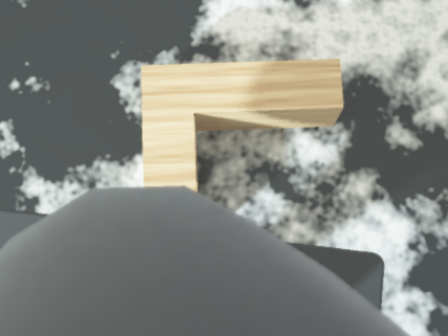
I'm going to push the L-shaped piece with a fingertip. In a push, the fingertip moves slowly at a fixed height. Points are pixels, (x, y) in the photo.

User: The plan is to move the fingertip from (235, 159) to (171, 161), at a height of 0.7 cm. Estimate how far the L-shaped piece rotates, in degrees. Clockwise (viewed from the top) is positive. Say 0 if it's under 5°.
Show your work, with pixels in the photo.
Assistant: In the photo, it goes mostly left.
The center of mass is at (214, 128). Projected to the push's height, it's at (214, 133).
The push's line passes below the center of mass.
Pushing left, below the center of mass, turns it clockwise.
Answer: 12
